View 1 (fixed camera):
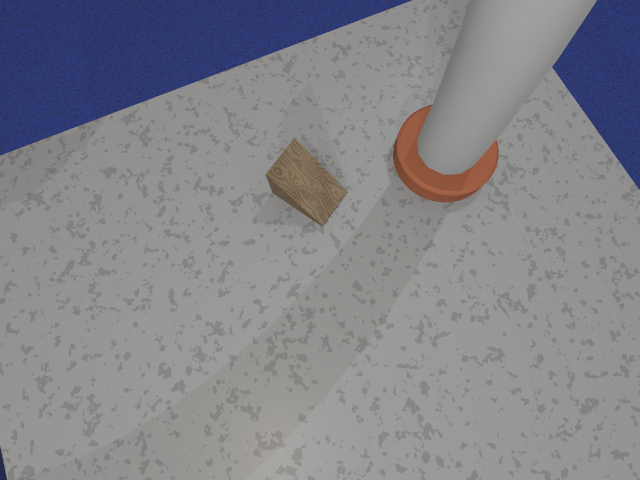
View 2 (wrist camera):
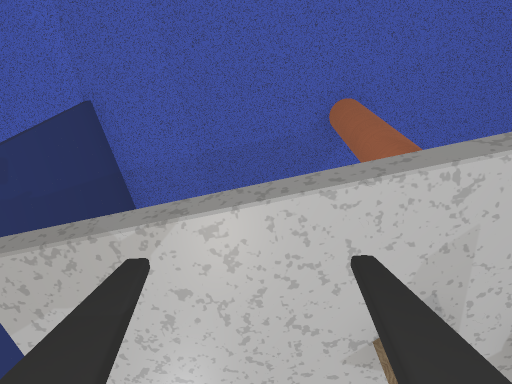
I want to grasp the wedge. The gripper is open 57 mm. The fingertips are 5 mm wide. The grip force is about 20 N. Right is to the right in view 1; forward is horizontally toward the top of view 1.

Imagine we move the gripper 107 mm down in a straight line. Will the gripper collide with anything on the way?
No
